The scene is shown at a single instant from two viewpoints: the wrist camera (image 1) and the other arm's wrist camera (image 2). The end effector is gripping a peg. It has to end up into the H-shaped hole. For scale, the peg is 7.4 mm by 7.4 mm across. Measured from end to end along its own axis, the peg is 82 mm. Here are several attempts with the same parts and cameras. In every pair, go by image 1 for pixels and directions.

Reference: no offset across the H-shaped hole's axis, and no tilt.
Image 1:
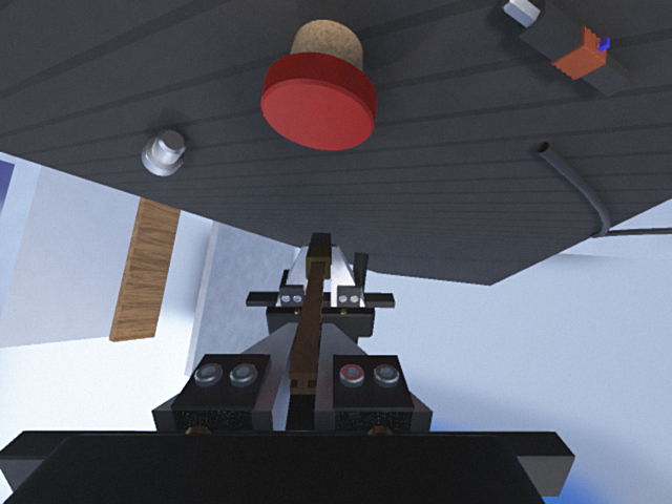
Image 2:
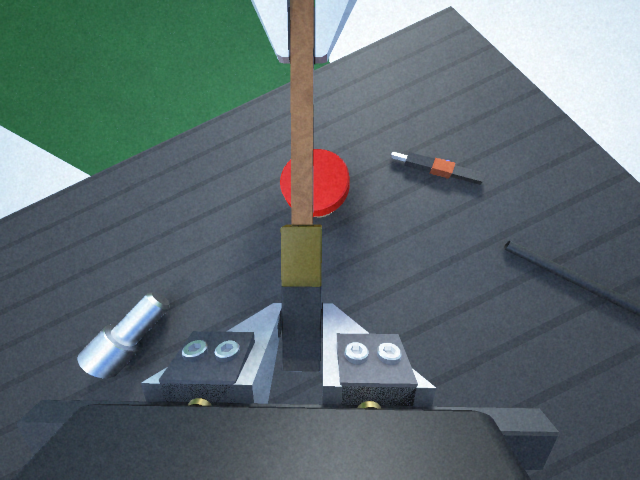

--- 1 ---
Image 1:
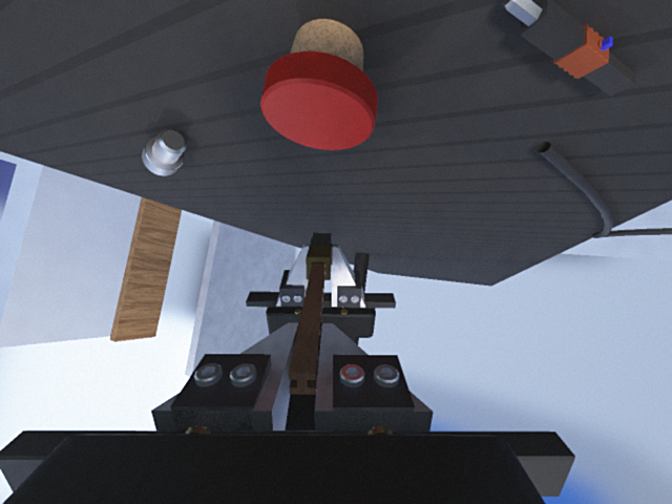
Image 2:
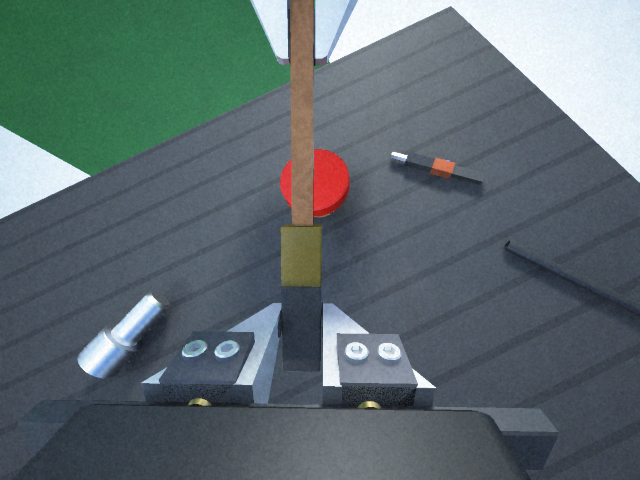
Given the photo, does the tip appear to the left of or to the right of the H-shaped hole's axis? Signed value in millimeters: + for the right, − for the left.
+0.2
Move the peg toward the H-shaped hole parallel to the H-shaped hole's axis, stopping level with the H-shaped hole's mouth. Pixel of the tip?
[318, 269]
